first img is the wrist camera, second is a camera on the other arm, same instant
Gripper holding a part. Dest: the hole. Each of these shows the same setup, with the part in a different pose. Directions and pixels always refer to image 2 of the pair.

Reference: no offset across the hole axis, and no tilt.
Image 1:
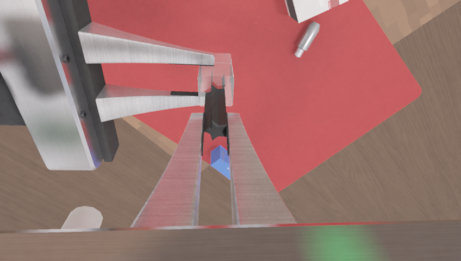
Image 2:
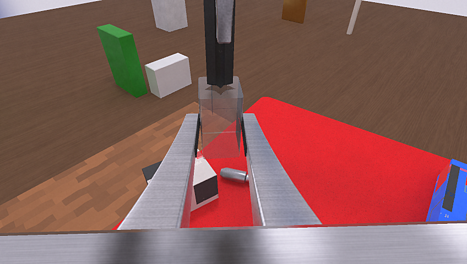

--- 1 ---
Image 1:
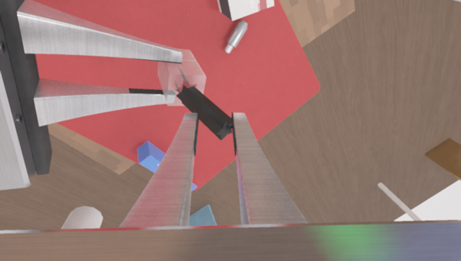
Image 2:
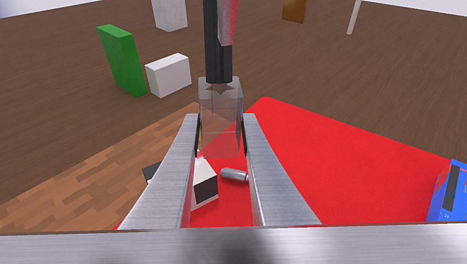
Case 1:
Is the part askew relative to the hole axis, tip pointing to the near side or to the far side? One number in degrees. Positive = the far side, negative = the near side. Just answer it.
-20

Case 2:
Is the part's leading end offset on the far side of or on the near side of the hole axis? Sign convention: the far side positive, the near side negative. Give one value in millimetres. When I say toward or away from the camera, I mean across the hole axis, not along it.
-1.7

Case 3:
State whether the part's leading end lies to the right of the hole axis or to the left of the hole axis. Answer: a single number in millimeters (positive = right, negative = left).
-0.4

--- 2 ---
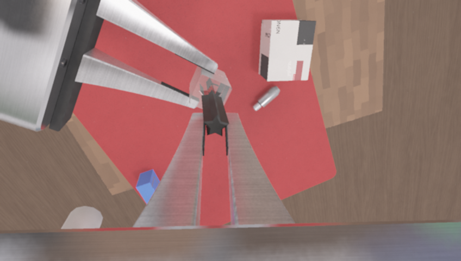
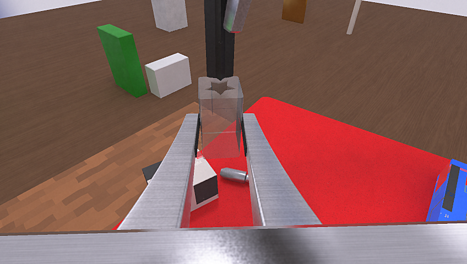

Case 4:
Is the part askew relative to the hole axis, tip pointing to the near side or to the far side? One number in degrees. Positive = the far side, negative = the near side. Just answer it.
0

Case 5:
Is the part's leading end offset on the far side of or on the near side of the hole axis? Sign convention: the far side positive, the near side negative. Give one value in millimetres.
-0.1

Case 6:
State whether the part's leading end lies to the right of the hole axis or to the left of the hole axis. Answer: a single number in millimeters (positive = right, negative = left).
0.1

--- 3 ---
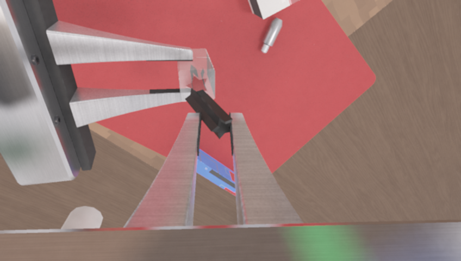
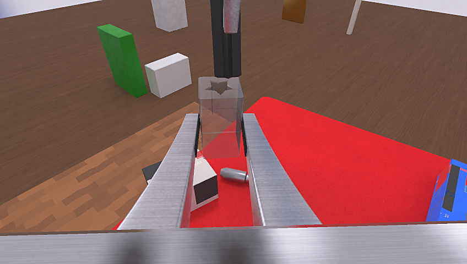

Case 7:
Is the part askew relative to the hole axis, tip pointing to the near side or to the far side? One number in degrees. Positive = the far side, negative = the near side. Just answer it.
-16

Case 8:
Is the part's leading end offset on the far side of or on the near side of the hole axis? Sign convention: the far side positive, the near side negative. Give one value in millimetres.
-2.3

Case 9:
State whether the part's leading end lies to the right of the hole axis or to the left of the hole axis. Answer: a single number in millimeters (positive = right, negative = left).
3.7
